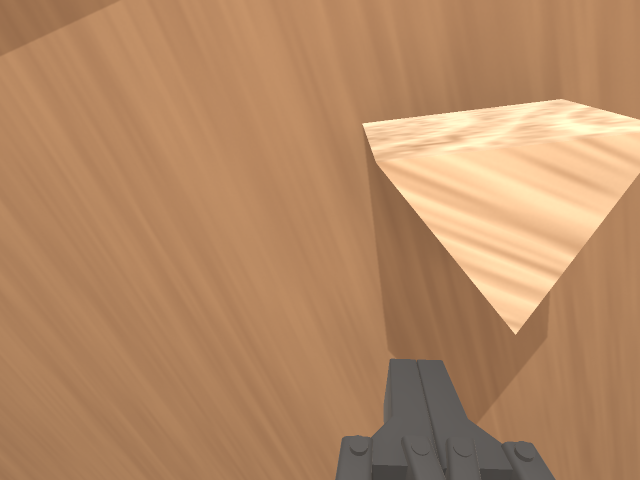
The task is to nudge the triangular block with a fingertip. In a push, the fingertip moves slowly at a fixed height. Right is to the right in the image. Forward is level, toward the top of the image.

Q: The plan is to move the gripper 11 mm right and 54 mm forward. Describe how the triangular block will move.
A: It slides, and turns counterclockwise by about 35° (seen from above).

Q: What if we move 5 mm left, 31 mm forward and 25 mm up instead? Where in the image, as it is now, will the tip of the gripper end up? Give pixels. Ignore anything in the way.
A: (422, 365)

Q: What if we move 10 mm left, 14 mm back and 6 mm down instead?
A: (376, 400)
